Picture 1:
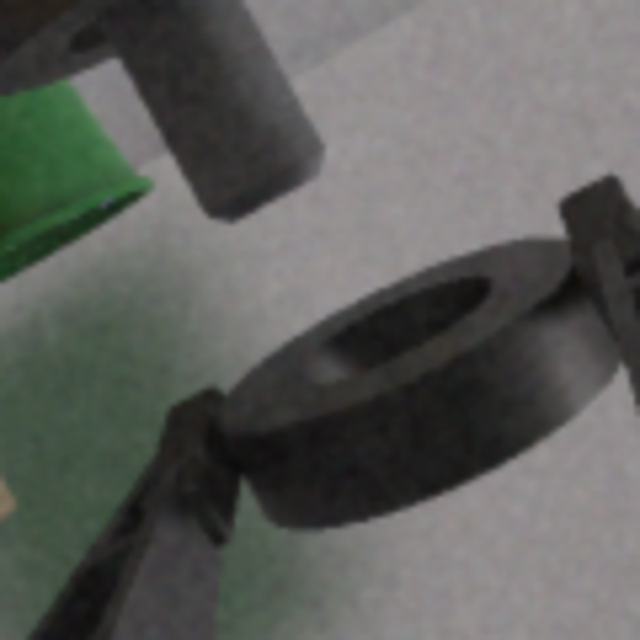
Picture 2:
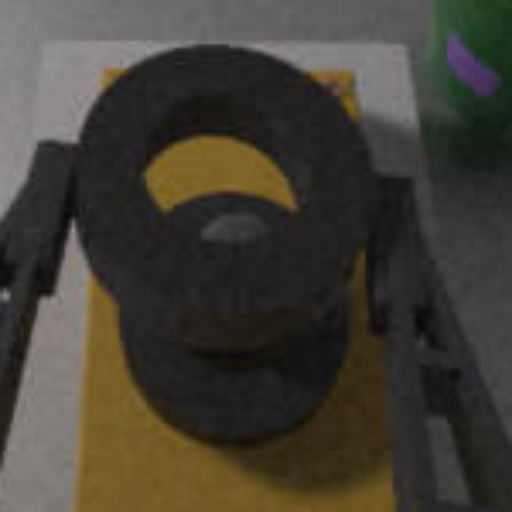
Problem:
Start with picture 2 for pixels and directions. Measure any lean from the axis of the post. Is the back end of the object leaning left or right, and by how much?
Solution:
Right, 4°
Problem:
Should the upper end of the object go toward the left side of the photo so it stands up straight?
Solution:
Yes
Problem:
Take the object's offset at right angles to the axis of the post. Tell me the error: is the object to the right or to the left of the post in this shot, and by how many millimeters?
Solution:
To the left, 4.4 millimeters
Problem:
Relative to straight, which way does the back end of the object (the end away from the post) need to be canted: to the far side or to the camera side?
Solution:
Camera side
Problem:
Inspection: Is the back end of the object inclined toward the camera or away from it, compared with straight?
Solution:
The back end is inclined 8° away from the camera.
